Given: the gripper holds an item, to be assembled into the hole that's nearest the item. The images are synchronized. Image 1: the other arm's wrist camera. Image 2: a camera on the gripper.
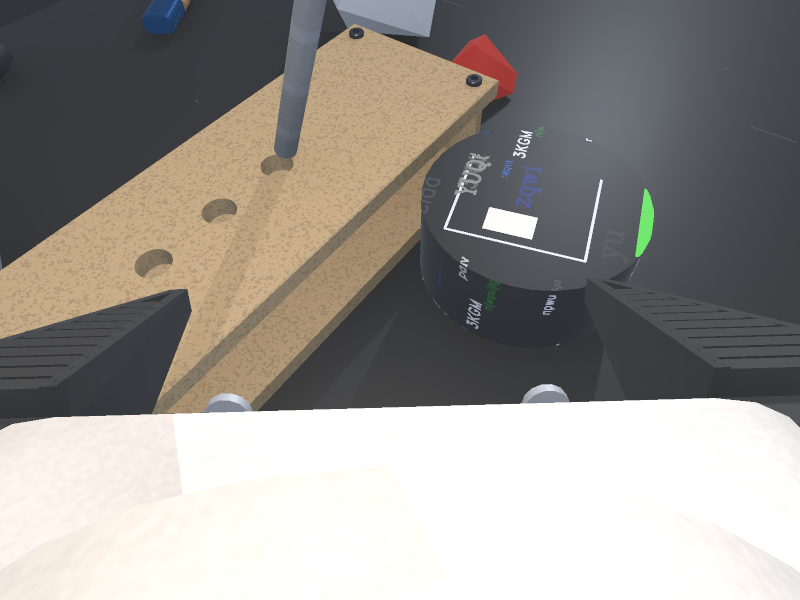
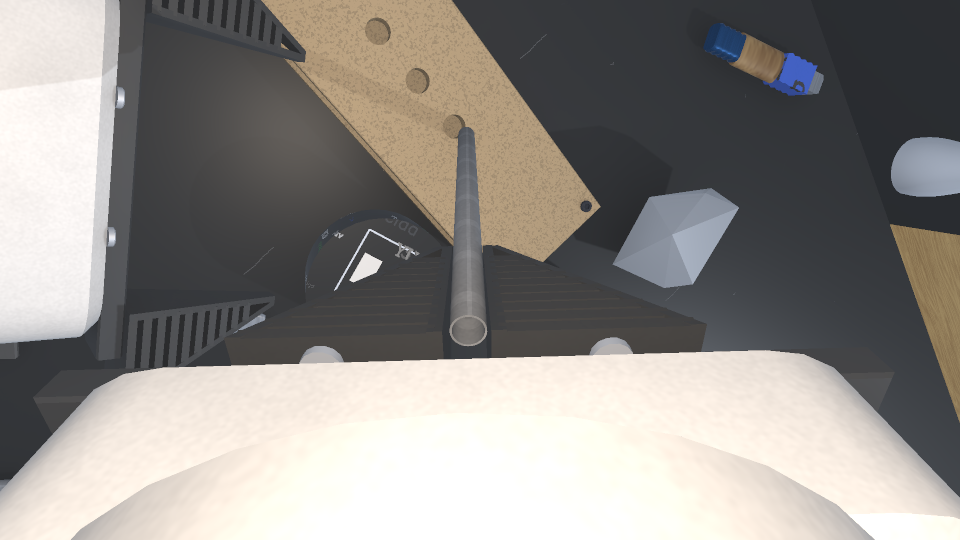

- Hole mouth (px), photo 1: x=276, y=165
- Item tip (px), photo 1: x=285, y=149
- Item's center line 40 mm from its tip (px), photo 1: x=304, y=35
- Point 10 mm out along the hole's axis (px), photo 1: x=269, y=134
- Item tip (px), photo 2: x=466, y=134
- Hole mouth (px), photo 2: x=454, y=126
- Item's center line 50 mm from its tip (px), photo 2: x=466, y=176
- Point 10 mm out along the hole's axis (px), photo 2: x=461, y=126
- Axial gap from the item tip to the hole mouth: 1.3 mm
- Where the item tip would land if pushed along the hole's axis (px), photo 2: x=465, y=134
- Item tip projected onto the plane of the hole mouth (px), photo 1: x=286, y=152

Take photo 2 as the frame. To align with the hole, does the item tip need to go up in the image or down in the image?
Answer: Up

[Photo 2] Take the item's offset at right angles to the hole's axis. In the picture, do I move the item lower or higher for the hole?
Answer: Move it higher in the picture.

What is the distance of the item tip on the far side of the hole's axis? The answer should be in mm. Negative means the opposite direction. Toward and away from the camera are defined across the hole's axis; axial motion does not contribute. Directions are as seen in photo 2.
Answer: 4.4

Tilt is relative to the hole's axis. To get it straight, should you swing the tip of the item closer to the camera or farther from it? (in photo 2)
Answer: closer

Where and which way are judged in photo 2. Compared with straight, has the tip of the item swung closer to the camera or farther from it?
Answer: farther

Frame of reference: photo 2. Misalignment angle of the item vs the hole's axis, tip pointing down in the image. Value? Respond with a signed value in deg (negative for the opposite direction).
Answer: -14

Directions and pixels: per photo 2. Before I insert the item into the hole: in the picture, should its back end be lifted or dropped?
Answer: Lifted

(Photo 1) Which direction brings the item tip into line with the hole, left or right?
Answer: Left
